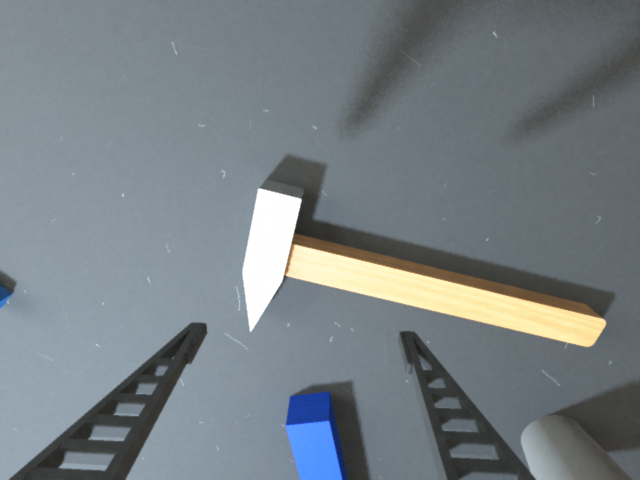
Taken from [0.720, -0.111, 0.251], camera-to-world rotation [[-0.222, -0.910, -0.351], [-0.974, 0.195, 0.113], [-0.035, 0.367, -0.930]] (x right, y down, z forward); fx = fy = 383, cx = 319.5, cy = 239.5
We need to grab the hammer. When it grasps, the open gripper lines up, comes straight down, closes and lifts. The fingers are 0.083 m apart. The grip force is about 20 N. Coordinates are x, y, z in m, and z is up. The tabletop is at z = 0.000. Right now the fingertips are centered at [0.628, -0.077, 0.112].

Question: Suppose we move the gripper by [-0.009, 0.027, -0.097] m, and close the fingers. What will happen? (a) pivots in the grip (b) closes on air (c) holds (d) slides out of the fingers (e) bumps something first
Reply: e
